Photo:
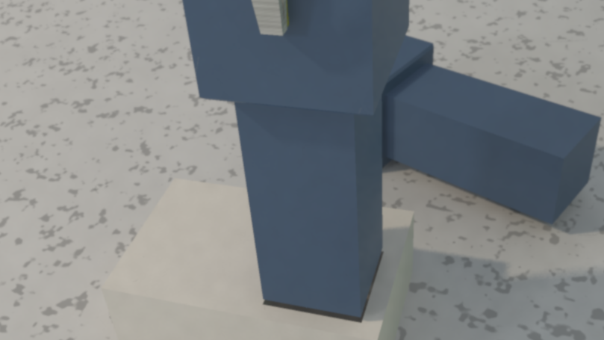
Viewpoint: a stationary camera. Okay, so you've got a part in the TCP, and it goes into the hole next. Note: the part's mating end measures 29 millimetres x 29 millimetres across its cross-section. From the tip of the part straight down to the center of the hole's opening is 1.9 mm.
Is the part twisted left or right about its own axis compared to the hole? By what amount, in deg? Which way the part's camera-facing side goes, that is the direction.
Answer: 0 degrees

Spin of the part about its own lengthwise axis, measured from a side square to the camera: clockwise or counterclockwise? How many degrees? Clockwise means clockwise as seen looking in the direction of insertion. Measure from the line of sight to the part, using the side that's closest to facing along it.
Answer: clockwise, 18 degrees

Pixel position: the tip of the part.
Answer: (324,272)

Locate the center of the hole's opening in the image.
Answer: (324,277)

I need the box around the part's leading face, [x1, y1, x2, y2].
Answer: [263, 233, 382, 317]

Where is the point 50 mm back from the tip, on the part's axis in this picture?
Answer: (314,135)

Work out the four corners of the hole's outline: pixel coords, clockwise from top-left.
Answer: (292,237), (383,251), (361,322), (262,304)

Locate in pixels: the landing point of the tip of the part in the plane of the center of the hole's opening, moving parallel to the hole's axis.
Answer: (324,277)

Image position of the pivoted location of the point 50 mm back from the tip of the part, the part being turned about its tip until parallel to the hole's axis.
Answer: (314,135)
